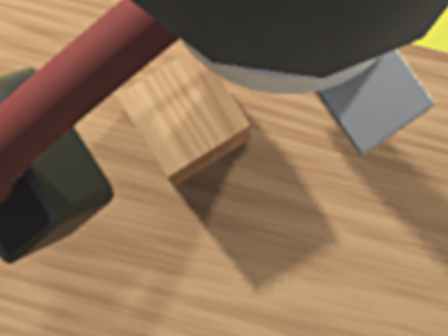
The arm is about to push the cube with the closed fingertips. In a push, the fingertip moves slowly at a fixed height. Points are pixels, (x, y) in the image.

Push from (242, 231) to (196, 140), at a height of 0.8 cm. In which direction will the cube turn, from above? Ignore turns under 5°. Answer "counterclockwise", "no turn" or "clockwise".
no turn
